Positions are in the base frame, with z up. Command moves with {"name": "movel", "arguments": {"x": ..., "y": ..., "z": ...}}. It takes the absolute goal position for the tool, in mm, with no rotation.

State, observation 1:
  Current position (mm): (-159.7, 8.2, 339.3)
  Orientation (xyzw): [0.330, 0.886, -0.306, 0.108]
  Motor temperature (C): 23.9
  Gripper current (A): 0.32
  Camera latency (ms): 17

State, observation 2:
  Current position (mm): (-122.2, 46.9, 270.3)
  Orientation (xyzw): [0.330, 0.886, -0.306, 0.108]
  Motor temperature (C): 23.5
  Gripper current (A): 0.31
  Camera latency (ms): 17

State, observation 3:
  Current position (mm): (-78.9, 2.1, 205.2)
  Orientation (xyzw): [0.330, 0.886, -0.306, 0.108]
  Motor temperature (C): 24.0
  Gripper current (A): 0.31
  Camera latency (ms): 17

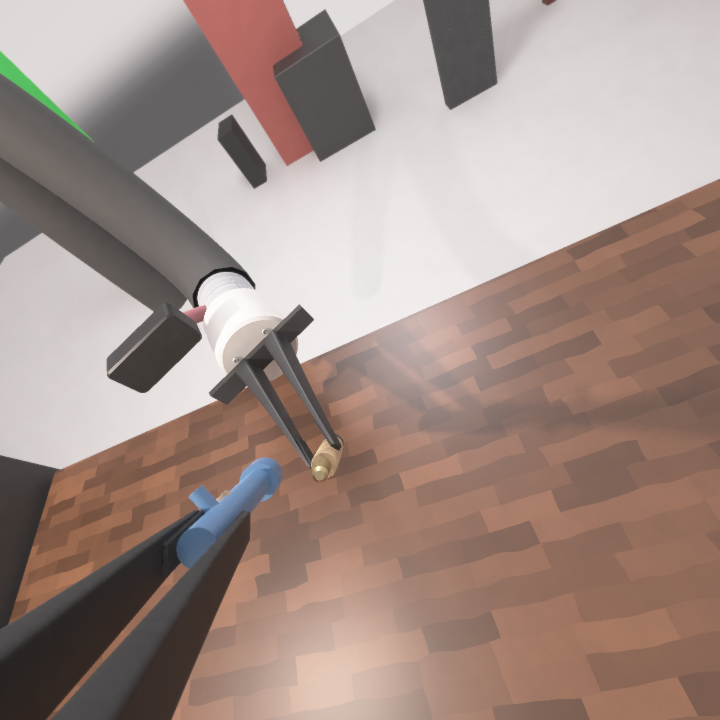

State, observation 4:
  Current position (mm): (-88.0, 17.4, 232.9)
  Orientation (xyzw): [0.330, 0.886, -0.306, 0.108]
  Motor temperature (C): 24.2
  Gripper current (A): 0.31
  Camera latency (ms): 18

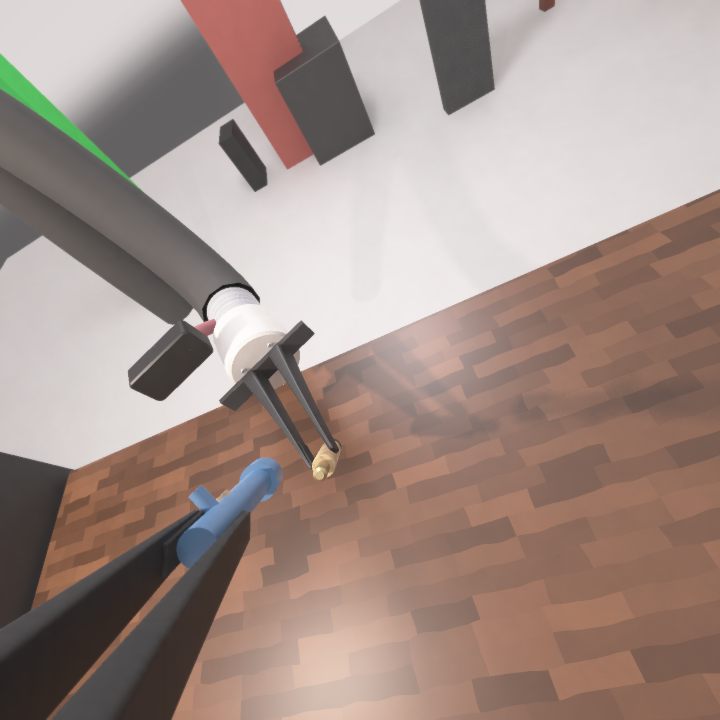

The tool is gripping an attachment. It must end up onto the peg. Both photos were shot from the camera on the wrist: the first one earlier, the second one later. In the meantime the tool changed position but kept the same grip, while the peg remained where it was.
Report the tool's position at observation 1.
(-159.7, 8.2, 339.3)

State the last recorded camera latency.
18 ms
